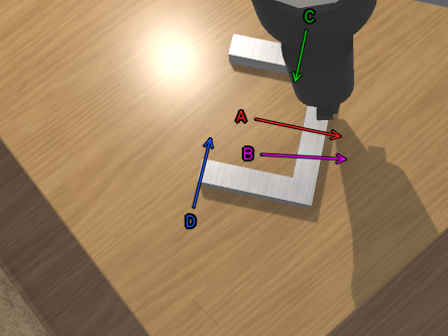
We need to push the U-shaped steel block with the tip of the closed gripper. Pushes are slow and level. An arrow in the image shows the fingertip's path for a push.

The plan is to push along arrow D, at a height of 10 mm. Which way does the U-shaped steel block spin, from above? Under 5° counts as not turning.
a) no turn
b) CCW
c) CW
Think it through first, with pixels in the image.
The push goes from [193, 207] to [210, 139].
In the image, it goes mostly up.
The center of mass is at [285, 122].
The push's line passes left of the center of mass.
Pushing up, left of the center of mass, turns it clockwise.
Answer: c
